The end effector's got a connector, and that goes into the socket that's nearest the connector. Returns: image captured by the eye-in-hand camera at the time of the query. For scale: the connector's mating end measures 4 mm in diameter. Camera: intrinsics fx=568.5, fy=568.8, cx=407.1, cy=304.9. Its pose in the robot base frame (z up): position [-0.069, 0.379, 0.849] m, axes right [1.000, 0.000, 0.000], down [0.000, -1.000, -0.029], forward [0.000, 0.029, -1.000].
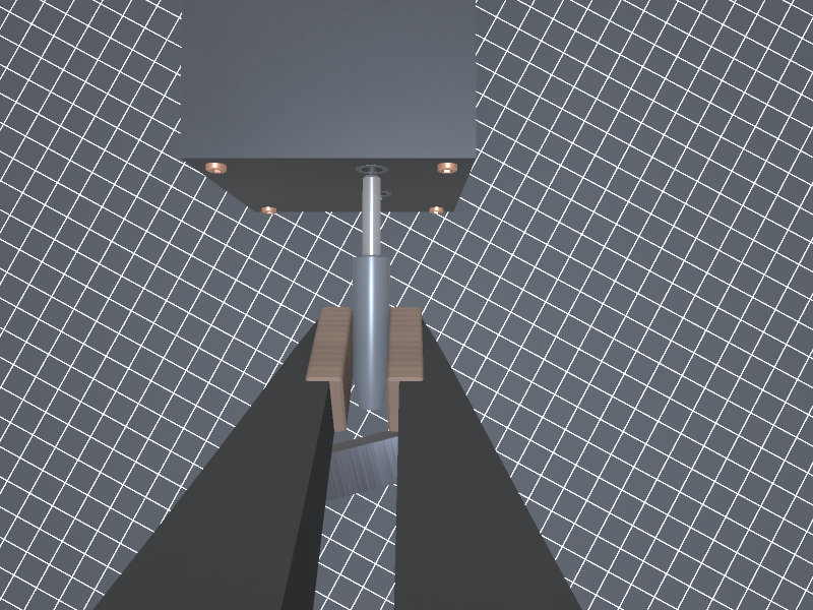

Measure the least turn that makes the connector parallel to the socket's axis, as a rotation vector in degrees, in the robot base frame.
[-2, 0, 0]

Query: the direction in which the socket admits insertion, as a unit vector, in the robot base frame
[0.00, 1.00, 0.00]

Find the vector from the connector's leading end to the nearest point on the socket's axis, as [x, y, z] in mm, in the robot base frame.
[0.1, 0.0, 0.0]

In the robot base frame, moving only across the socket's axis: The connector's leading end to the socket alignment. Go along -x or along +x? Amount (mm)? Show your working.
Move right ≈ 0.1 mm, along [1.00, 0.00, -0.06]
Move farther from the camera ≈ 0.0 mm, along [-0.06, 0.00, -1.00]
x: 0.1 × 1.0 + 0.0 × -0.06 = 0.1 mm
Answer: 0.1 mm +x

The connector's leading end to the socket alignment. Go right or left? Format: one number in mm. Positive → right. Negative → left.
+0.1
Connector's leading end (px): (371, 175)
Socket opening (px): (371, 169)
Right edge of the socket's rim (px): (382, 169)
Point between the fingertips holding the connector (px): (372, 332)
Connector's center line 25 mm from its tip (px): (371, 290)
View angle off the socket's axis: 75°
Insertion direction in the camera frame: [0.00, -1.00, 0.03]
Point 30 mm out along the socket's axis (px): (371, 306)
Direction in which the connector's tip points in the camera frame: [0.00, -1.00, -0.01]
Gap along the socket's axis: 1.4 mm
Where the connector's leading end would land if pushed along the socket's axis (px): (371, 169)
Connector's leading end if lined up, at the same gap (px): (371, 176)
